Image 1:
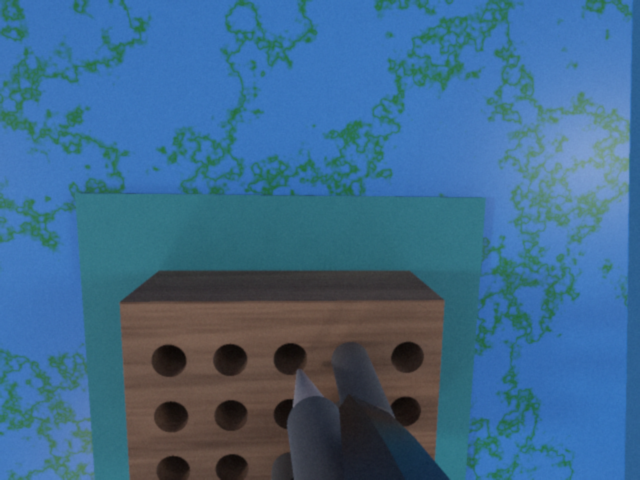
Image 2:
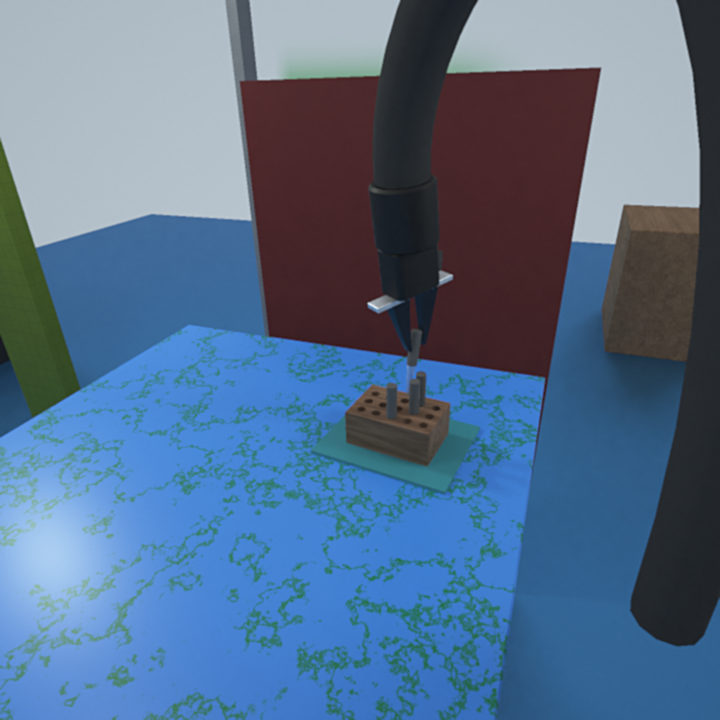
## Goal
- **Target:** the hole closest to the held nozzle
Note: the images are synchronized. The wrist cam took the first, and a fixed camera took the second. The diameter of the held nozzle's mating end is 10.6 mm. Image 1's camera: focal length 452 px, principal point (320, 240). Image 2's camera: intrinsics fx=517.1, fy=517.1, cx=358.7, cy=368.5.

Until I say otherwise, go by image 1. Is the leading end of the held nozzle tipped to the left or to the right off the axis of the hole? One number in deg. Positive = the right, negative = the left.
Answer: -3

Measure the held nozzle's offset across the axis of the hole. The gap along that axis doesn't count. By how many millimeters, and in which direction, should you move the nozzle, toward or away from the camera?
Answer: 2 mm toward the camera

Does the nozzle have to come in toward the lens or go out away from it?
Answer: in

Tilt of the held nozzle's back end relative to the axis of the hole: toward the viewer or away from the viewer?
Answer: toward
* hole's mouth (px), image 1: (290, 359)
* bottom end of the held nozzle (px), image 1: (299, 372)
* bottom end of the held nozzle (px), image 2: (406, 397)
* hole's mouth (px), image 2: (404, 400)
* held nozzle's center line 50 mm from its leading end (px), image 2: (412, 359)
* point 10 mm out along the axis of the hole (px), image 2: (405, 393)
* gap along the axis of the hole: 6 mm
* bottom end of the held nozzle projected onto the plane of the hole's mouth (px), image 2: (406, 402)
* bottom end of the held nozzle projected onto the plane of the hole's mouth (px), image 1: (299, 364)

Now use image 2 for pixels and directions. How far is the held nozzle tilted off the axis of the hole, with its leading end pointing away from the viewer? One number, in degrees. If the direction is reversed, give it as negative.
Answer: -9

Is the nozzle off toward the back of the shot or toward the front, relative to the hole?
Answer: Toward the front

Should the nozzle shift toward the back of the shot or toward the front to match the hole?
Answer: Toward the back
